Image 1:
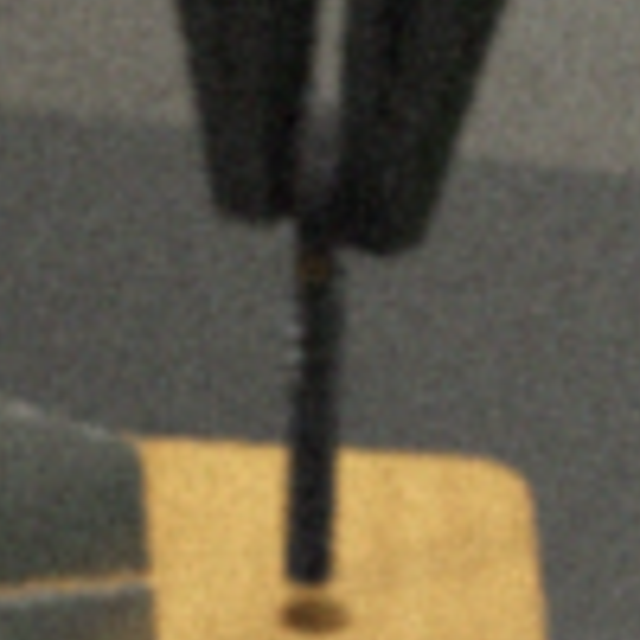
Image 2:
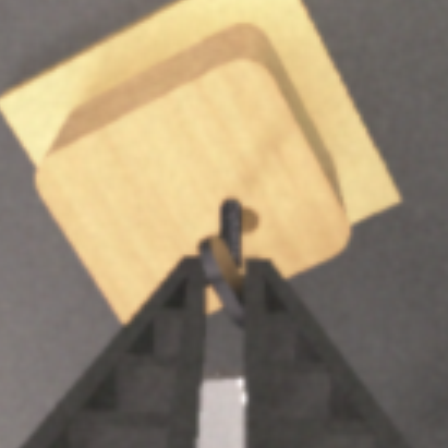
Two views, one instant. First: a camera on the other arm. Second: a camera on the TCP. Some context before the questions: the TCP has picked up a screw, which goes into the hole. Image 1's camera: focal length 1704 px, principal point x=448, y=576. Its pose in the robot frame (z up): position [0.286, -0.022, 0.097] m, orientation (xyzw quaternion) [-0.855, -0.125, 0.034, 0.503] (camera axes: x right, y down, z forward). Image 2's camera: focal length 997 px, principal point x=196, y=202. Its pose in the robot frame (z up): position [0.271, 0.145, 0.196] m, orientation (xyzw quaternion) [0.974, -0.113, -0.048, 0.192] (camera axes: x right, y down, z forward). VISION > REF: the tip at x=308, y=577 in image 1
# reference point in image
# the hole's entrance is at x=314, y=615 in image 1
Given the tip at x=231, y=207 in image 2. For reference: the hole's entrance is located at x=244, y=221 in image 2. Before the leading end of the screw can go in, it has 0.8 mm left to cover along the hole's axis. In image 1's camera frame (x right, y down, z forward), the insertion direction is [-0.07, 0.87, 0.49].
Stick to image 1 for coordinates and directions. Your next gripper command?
Move the screw 1 mm to the right and 4 mm nearer to the camera. Then push it straight in.
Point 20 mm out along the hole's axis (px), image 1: x=324, y=348
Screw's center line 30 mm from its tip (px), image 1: x=321, y=163
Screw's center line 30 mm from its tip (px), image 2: x=227, y=286
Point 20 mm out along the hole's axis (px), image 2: x=244, y=272
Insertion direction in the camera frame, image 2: [0.05, -0.38, 0.92]
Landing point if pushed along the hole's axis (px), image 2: x=231, y=205
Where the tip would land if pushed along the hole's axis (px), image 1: x=308, y=587
